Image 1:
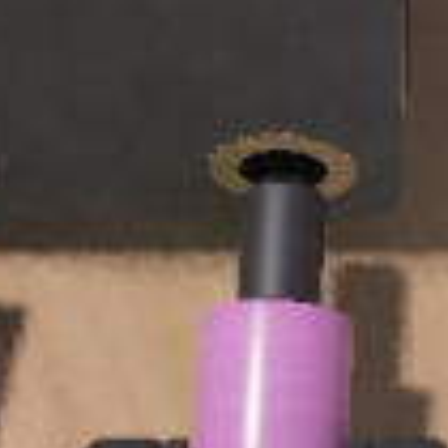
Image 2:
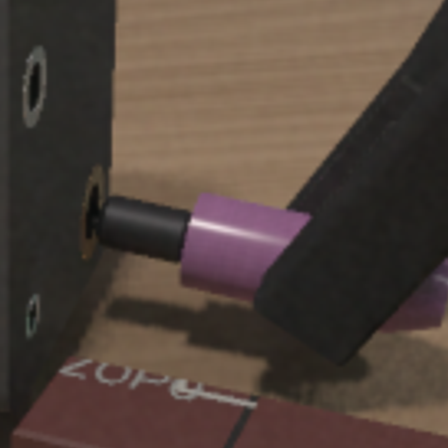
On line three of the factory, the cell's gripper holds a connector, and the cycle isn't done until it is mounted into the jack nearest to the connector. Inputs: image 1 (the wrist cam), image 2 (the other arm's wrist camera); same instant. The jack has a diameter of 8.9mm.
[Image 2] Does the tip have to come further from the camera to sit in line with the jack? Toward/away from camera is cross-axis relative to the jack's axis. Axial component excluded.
No
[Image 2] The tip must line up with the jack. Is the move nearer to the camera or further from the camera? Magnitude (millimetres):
0.7 mm nearer
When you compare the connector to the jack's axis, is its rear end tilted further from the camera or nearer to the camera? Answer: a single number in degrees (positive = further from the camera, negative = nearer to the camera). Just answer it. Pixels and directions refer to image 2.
+1
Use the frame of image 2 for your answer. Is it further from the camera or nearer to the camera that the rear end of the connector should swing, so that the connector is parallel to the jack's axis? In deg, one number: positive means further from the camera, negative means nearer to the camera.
-1
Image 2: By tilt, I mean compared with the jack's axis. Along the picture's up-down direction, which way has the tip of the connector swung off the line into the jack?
Upward
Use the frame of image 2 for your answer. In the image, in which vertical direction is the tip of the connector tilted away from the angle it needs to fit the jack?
Up
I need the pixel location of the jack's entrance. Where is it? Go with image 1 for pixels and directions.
(283, 170)
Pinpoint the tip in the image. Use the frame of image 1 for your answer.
(286, 186)
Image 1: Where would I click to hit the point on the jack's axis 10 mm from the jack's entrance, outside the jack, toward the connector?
(279, 262)
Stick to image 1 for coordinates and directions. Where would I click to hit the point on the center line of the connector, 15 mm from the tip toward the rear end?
(277, 332)
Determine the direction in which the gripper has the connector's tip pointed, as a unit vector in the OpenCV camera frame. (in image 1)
[0.02, -0.95, 0.32]
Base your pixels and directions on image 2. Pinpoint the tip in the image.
(100, 218)
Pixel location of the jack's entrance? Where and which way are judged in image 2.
(92, 212)
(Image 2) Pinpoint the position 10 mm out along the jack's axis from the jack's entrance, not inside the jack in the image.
(158, 220)
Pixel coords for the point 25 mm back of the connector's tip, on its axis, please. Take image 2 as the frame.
(266, 255)
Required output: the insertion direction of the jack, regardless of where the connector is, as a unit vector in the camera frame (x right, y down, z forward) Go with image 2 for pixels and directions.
[-0.94, -0.13, 0.30]
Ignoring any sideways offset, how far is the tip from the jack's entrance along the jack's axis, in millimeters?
1.3 mm
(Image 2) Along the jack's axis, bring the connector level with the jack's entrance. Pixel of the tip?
(92, 217)
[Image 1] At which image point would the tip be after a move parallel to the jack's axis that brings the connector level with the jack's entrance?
(286, 175)
